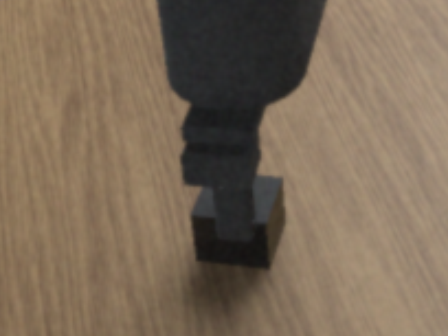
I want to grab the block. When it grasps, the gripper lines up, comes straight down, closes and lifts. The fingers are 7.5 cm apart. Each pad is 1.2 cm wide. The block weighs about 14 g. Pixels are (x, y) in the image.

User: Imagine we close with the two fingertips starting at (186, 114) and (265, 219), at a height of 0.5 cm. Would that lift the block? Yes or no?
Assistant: No
